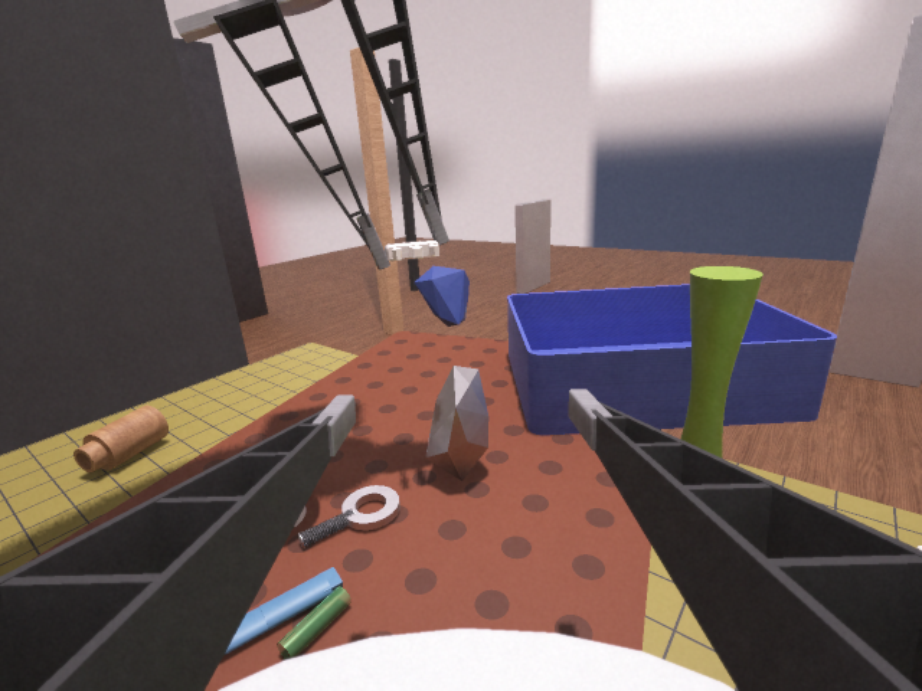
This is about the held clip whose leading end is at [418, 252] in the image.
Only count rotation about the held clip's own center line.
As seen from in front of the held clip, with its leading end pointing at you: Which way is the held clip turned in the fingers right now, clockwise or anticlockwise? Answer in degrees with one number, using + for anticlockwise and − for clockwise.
-16
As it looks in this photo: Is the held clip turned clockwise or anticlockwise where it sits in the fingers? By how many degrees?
16 deg clockwise
